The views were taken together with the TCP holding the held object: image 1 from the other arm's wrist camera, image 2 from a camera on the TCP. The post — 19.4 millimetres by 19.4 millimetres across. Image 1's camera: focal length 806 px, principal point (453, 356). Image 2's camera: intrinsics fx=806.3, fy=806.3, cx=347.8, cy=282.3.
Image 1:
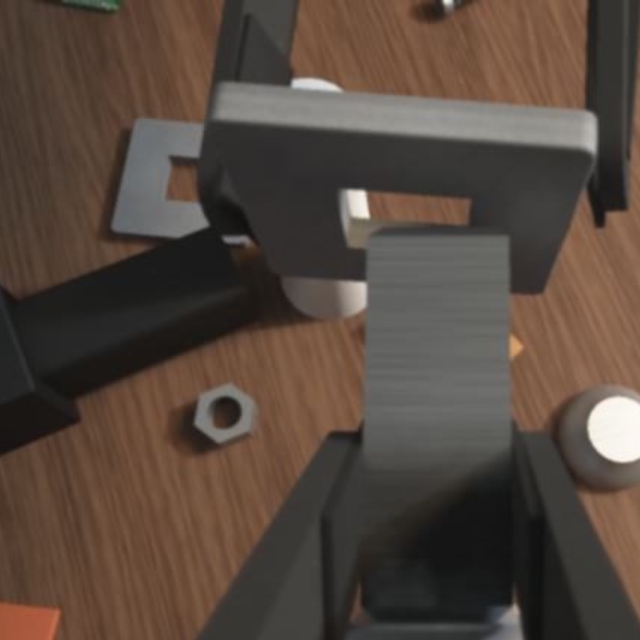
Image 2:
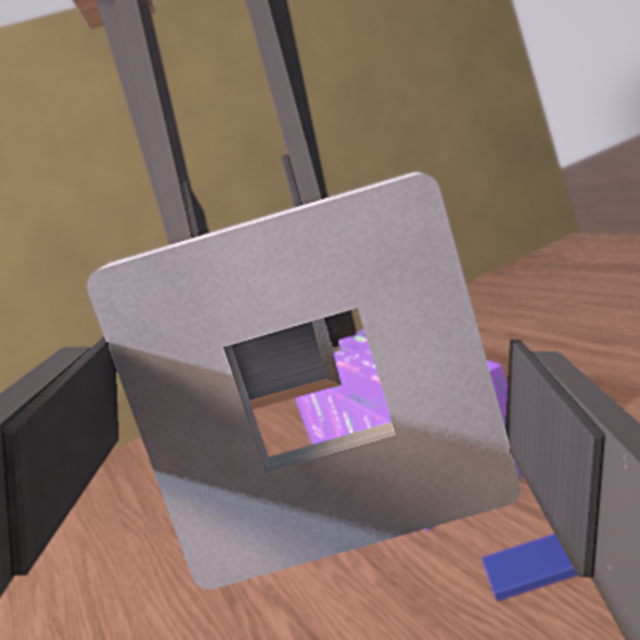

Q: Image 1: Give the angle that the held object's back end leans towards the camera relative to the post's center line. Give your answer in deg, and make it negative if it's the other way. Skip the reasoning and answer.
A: -7
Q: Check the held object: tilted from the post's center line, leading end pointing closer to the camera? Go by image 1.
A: Yes
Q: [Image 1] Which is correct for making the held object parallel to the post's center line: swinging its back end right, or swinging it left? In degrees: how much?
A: 4 degrees left
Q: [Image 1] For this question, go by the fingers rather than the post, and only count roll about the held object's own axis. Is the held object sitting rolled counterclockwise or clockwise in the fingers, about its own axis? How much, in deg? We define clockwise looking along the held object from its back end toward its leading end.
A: 17 degrees counterclockwise
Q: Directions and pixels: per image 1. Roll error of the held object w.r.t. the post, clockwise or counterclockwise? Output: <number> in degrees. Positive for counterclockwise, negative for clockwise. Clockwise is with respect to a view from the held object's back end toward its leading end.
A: 2
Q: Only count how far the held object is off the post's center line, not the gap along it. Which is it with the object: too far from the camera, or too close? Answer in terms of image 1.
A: Too far from the camera, 6.6 mm.
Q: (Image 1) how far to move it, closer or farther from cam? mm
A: closer, 6.6 mm
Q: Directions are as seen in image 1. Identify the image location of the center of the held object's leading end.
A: (405, 225)
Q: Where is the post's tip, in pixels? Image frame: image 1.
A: (439, 243)
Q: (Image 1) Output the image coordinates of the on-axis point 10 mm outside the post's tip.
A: (439, 180)
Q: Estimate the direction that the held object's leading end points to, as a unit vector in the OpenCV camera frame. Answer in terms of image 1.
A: [-0.07, 0.95, -0.30]
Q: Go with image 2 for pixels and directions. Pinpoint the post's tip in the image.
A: (267, 344)
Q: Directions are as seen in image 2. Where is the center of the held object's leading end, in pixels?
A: (311, 379)
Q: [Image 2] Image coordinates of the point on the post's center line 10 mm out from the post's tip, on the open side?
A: (263, 353)
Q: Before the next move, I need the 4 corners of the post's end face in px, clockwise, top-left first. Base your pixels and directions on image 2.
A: (206, 310), (301, 284), (327, 378), (232, 404)
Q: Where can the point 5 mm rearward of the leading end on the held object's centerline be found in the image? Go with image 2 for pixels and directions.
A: (310, 390)
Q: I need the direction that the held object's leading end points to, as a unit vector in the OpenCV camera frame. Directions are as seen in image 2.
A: [-0.02, -0.19, 0.98]
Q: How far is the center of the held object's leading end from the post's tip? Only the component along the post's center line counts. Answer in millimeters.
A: 5.1 mm
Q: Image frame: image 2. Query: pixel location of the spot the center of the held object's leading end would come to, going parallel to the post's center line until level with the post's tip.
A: (311, 374)
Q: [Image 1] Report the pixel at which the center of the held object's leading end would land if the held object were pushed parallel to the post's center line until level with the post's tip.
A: (405, 256)
